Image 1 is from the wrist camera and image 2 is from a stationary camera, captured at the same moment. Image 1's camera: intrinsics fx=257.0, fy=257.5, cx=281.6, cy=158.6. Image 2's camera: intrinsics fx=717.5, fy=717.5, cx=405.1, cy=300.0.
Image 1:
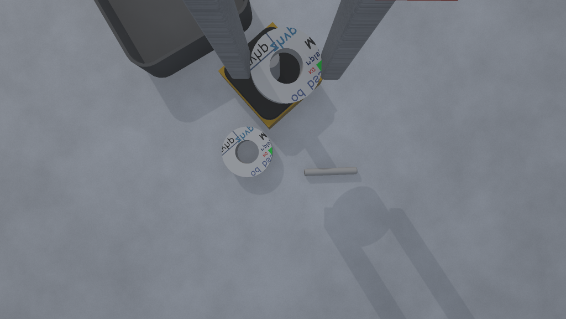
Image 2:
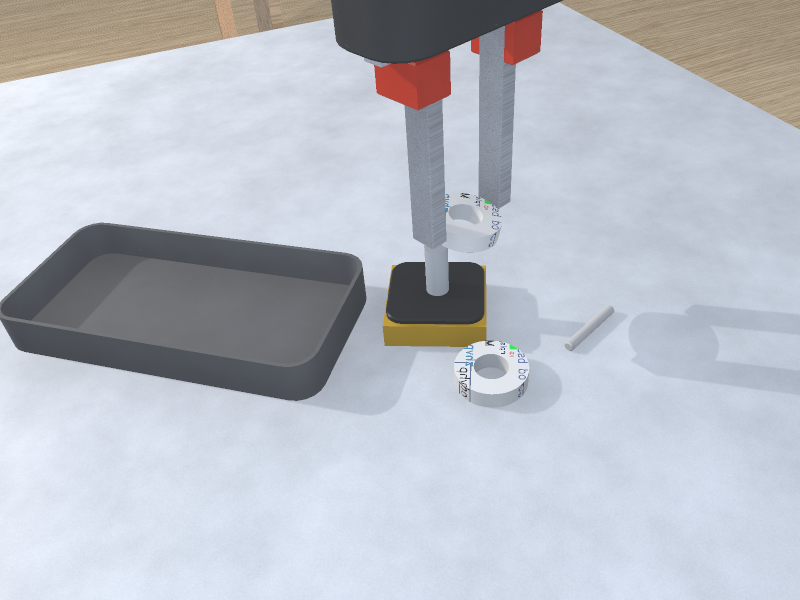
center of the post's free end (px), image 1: x=269, y=57
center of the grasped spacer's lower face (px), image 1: x=284, y=69
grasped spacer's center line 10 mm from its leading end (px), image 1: x=286, y=66
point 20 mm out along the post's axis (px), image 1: x=267, y=44
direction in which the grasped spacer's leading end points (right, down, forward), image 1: [-0.11, -0.17, 0.98]
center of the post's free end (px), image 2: x=435, y=246
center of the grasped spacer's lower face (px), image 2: x=462, y=229
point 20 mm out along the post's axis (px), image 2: x=434, y=217
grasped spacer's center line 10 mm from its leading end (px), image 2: x=465, y=215
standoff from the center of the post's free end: 11.8 mm
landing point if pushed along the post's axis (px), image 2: x=462, y=246
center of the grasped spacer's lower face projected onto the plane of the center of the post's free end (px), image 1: x=284, y=75
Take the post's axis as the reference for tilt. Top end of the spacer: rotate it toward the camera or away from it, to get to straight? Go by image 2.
Away
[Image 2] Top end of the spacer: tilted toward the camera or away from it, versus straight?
Toward
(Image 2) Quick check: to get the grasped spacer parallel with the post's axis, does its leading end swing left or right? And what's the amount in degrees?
11.0 degrees right
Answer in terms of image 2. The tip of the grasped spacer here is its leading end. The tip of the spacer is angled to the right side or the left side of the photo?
It is angled to the left side.
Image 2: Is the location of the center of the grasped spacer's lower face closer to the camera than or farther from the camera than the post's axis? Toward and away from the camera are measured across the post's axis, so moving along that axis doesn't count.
closer
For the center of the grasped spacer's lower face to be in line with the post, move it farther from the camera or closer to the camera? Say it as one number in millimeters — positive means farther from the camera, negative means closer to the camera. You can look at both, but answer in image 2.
1.0
